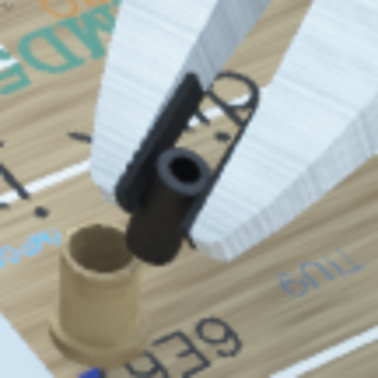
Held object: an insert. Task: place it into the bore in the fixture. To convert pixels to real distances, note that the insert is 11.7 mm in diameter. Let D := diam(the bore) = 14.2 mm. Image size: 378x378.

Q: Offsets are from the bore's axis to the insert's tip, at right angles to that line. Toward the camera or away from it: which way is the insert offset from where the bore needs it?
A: Toward
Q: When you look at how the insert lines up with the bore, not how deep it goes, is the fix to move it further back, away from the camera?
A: Yes
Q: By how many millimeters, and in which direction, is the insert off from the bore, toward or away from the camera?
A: 7.9 mm toward the camera
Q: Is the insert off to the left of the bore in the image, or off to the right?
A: It's off to the right.
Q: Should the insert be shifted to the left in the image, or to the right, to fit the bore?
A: It should be shifted to the left.
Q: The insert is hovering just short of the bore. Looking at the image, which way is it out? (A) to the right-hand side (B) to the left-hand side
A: A
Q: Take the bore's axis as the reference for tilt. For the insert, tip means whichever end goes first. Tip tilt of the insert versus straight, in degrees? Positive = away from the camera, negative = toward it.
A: +9°
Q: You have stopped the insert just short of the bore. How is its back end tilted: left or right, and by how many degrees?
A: Right, 14°
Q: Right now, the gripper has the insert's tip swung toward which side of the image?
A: Left
